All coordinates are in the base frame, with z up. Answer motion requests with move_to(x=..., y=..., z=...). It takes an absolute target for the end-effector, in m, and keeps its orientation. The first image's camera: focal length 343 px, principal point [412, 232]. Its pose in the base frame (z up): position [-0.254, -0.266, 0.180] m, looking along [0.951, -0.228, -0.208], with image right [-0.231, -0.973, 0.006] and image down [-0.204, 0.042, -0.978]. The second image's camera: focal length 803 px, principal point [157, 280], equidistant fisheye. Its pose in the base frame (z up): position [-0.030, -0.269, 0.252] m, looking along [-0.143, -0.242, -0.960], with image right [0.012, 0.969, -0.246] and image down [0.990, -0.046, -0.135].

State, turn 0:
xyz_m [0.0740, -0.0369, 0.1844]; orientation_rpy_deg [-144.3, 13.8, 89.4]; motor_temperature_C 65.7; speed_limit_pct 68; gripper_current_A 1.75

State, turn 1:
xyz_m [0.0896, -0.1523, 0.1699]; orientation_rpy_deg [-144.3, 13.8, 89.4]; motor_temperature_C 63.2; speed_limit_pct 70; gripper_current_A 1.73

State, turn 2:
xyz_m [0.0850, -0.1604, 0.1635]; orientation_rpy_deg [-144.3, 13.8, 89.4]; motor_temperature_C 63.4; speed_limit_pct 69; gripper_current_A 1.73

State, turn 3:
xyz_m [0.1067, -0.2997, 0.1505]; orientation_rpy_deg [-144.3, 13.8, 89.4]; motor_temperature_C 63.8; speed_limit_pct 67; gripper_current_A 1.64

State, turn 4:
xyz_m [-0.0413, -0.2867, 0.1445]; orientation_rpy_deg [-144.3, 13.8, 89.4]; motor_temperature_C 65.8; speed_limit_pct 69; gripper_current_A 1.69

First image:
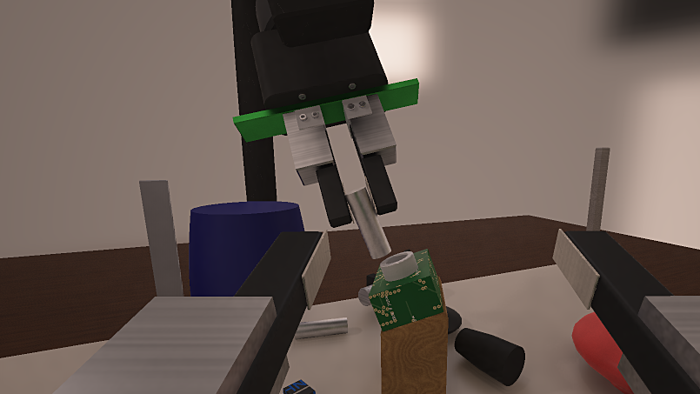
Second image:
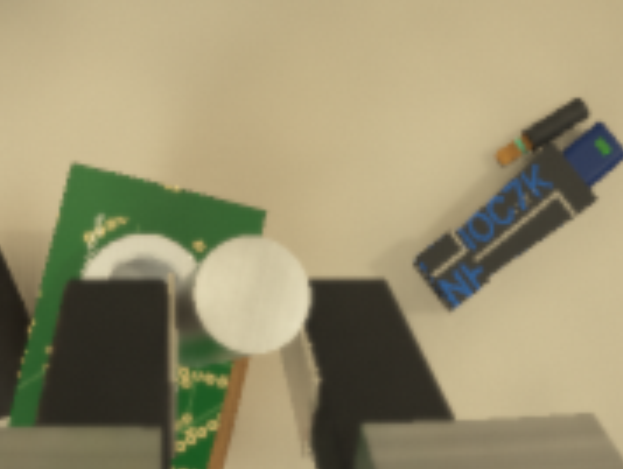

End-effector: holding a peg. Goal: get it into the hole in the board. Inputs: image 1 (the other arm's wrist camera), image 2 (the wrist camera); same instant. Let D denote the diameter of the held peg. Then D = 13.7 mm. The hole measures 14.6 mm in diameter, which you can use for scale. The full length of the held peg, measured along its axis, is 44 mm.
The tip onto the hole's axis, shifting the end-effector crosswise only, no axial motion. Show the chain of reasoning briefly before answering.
Now at [-0.0413, -0.2867, 0.1445]
Move by [-0.0050, -0.0069, 0.0029]
x: -0.0413 - 0.0050 = -0.0463
y: -0.2867 - 0.0069 = -0.2936
z: 0.1445 + 0.0029 = 0.1474
So: move_to(x=-0.0463, y=-0.2936, z=0.1474)
